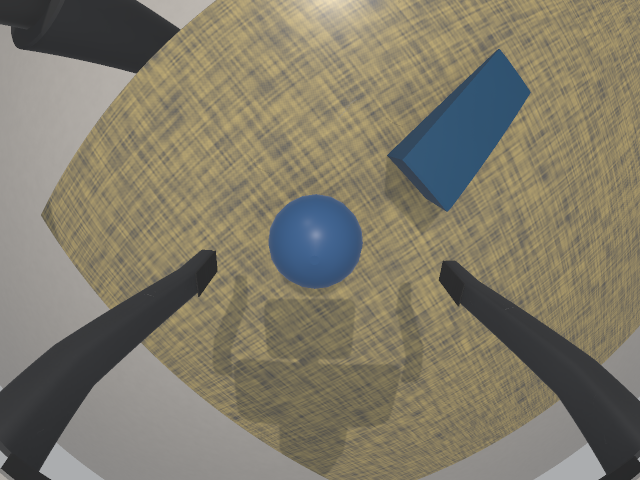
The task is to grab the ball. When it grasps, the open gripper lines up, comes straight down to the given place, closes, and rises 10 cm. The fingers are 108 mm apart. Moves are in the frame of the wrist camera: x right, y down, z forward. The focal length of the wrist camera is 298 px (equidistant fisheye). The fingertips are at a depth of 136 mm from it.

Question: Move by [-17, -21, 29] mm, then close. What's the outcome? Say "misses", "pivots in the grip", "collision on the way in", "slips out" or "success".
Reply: success
